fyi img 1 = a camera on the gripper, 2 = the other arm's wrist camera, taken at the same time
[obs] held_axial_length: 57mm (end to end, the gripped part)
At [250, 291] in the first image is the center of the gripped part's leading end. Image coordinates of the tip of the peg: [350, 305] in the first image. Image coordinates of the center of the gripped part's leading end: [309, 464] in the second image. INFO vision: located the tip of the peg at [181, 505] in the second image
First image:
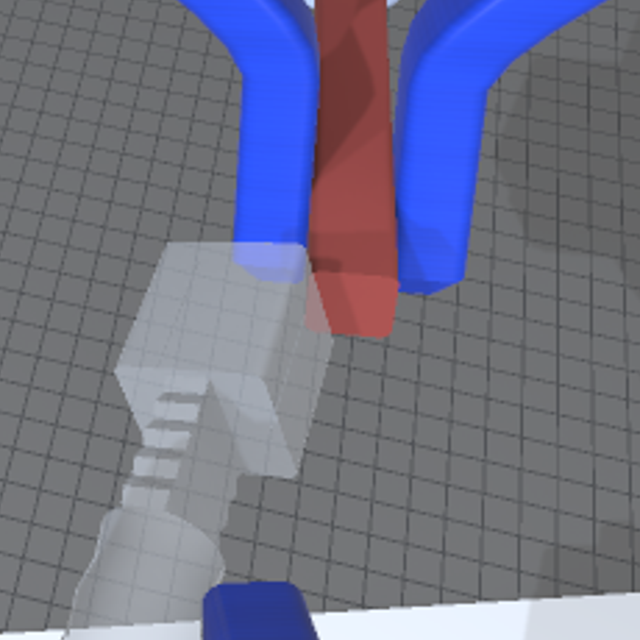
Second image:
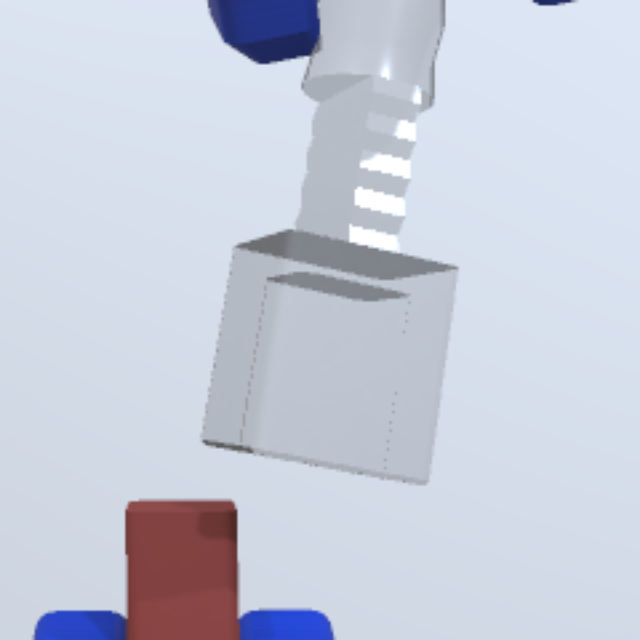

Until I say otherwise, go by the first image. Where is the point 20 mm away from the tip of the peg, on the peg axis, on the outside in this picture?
[352, 526]
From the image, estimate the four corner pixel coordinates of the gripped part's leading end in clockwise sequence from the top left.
[164, 238], [304, 240], [336, 343], [202, 336]
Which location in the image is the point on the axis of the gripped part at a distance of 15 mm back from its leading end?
[195, 453]
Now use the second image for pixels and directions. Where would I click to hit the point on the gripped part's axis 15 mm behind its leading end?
[348, 214]
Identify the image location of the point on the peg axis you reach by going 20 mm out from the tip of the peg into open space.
[175, 178]
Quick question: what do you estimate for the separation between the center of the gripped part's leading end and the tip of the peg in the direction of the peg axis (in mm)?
3 mm
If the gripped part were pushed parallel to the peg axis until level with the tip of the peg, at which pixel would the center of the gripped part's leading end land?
[310, 510]
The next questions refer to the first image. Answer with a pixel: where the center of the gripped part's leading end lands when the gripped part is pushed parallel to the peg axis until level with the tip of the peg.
[252, 266]
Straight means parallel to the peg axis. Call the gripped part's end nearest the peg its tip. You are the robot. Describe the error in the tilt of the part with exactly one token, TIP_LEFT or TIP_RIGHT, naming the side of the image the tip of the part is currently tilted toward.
TIP_RIGHT
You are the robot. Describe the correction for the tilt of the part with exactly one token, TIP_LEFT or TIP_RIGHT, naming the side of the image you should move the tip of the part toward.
TIP_LEFT
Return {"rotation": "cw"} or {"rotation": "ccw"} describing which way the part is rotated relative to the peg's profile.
{"rotation": "ccw"}
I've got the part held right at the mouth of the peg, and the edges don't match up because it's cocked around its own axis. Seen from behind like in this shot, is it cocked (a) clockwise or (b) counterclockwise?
b
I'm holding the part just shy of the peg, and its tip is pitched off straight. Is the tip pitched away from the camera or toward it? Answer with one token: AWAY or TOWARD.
TOWARD
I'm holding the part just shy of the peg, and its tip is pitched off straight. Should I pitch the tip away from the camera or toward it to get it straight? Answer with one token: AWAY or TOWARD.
AWAY
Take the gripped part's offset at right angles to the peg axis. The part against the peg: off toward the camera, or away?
toward the camera
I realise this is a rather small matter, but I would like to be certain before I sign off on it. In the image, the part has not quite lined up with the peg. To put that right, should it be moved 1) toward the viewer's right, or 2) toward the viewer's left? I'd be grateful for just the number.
1
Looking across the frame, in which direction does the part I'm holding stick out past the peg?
To the left.
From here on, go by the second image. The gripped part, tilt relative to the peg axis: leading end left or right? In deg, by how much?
left, 11°
